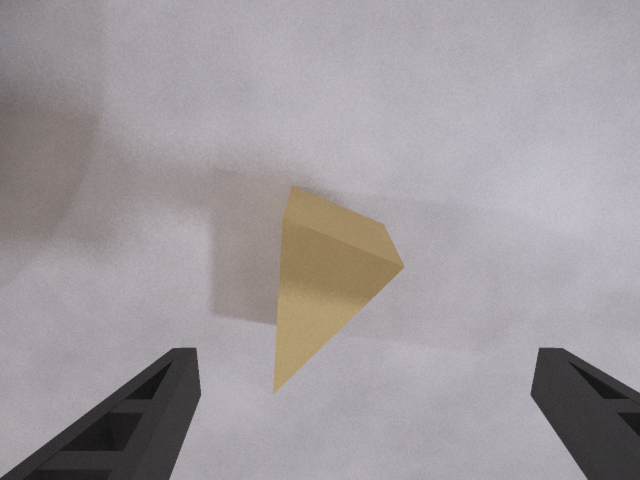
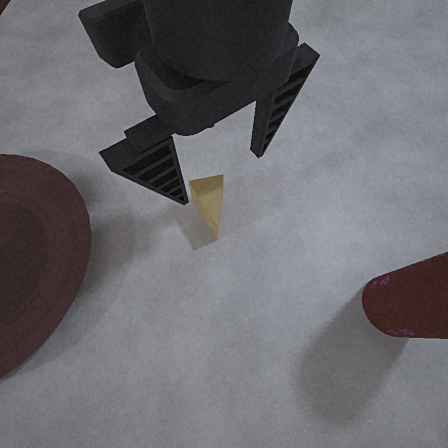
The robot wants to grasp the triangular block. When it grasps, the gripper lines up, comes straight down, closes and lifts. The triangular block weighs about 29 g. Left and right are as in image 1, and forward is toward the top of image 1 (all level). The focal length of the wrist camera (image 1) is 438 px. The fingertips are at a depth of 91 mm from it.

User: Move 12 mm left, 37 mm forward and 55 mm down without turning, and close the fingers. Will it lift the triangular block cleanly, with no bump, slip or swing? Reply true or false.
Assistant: false
